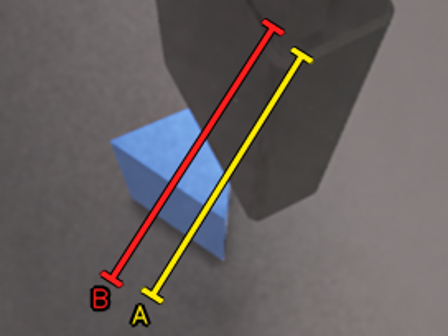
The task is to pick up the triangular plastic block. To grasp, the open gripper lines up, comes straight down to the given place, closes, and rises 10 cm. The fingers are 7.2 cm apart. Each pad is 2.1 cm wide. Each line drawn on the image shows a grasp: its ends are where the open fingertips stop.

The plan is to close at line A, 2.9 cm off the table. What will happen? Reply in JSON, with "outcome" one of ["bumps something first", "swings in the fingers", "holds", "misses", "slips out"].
{"outcome": "holds"}
